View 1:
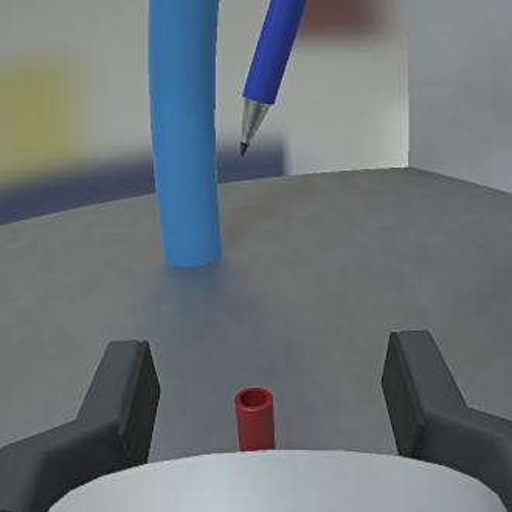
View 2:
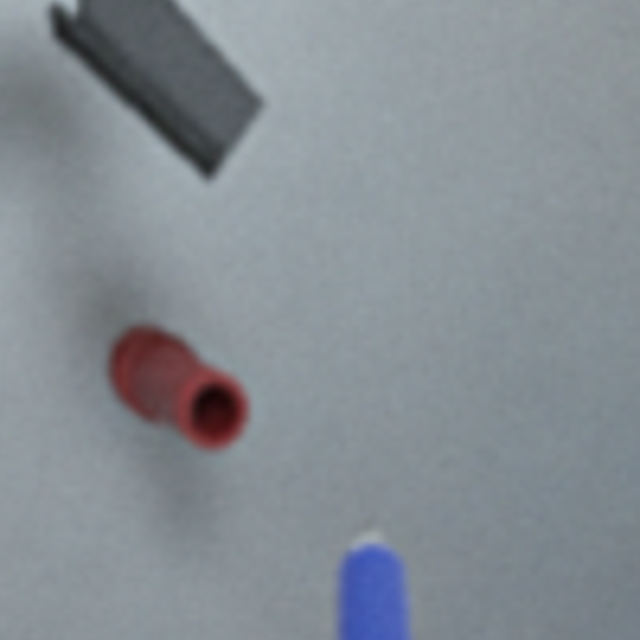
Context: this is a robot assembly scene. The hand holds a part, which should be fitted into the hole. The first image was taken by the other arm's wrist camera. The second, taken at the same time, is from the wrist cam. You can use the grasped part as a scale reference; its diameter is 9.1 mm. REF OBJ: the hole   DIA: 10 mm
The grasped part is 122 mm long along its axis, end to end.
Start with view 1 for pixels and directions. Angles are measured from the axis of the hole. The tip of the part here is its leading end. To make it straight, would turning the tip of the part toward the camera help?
Yes
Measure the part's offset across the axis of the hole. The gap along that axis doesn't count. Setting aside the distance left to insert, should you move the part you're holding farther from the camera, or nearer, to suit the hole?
Nearer
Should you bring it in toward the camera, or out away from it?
In toward the camera
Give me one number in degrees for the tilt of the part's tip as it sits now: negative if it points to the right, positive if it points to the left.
+19°
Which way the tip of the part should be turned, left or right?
It should be turned to the right.
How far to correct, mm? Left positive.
1.7 mm
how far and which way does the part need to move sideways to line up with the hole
1.7 mm left
